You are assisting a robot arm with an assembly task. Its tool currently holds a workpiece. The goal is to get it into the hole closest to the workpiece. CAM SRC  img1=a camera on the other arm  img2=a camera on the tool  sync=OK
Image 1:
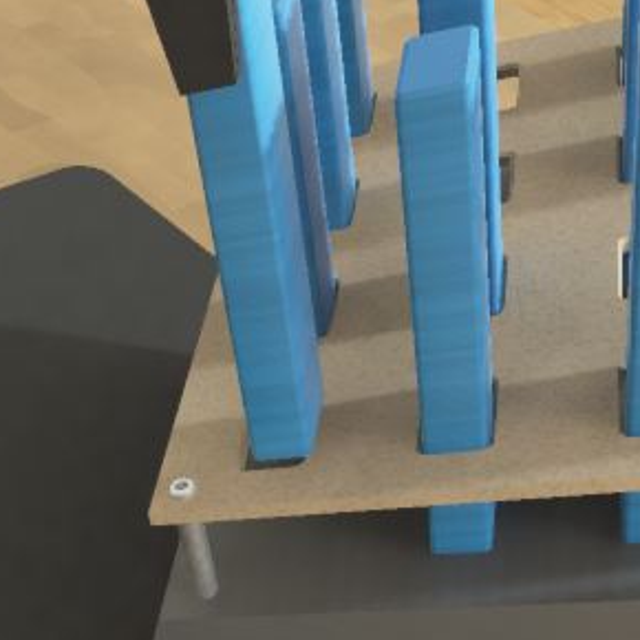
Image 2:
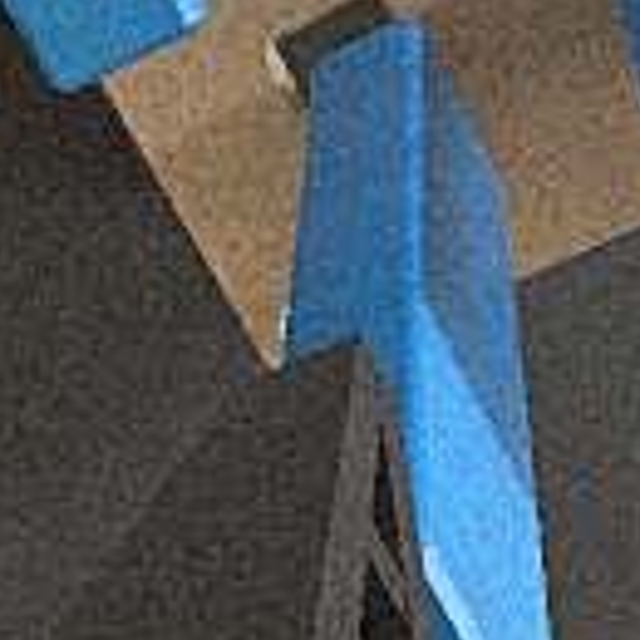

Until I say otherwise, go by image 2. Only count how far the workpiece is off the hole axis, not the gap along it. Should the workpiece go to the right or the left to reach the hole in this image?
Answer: The left
